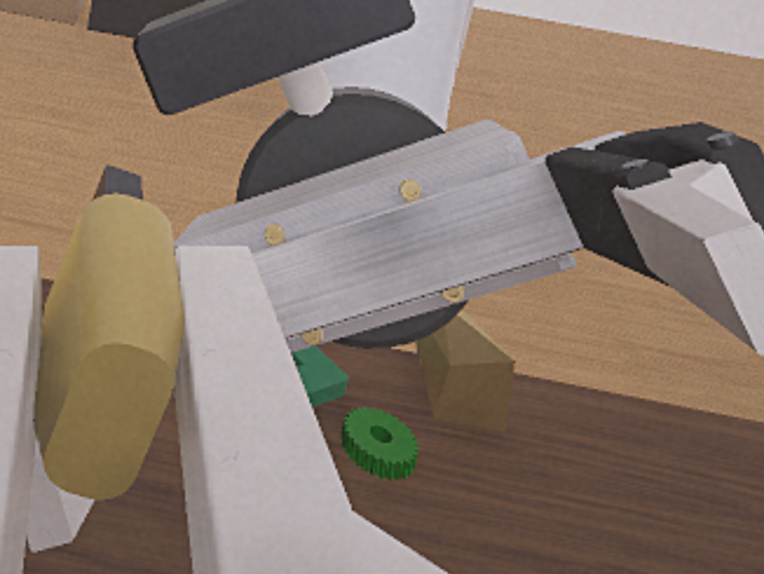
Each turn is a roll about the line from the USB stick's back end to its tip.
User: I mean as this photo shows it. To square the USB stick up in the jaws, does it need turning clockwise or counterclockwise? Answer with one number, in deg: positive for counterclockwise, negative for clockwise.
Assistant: 20
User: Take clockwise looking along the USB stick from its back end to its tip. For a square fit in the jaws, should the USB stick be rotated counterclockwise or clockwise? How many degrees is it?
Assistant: 20° counterclockwise
